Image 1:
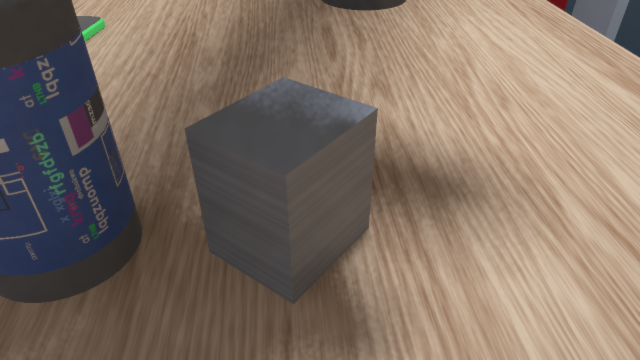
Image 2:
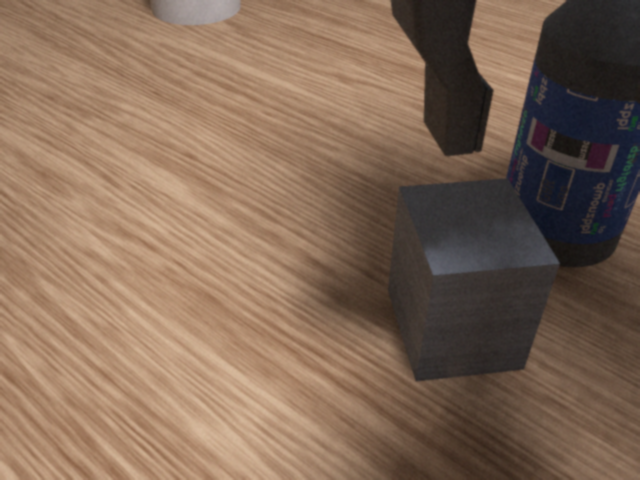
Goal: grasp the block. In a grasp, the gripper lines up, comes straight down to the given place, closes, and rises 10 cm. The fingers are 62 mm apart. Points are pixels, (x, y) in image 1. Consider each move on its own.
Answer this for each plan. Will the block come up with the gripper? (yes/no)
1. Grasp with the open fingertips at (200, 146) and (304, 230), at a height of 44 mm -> yes
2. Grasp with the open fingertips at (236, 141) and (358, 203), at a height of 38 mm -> yes
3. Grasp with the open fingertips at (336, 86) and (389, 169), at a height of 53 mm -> no
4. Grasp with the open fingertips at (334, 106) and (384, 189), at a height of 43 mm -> no
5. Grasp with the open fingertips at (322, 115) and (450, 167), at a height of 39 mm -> no
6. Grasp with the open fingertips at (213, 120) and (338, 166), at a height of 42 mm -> no
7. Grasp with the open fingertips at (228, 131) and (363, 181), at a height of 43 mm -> yes
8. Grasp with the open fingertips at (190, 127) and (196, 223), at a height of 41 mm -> no
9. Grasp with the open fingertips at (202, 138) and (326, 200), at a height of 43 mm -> yes
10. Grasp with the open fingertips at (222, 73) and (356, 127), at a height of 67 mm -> no
